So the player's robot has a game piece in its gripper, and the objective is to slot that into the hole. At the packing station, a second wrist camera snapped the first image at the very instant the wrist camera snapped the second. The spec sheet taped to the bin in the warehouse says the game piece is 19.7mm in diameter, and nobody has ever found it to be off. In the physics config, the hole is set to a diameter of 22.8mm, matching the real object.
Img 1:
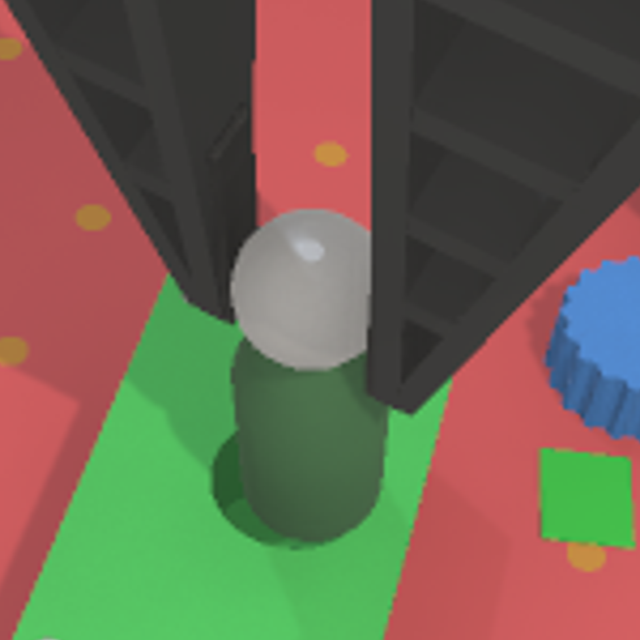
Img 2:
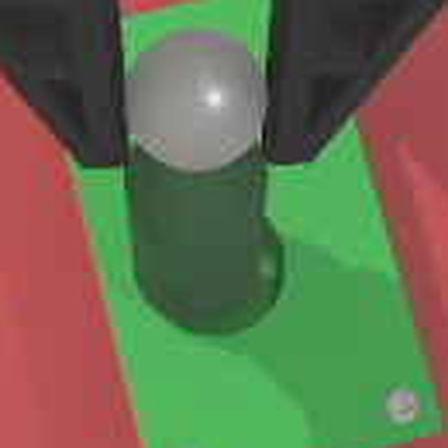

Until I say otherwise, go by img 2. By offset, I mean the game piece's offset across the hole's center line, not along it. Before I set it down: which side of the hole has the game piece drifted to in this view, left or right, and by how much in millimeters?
Left, 2.8 millimeters
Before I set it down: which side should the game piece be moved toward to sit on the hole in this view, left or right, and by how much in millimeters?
Right, 2.8 millimeters
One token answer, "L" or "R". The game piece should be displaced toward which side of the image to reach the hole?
R
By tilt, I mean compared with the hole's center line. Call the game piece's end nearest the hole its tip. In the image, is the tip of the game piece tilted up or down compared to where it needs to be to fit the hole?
down
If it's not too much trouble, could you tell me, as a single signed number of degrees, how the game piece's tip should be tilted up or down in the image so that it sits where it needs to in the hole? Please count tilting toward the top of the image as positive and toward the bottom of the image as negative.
+14°
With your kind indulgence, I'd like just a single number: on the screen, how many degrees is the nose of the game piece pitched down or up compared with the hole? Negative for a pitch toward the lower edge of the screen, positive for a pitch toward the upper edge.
-14°
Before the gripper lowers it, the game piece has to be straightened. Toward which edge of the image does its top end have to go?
Right
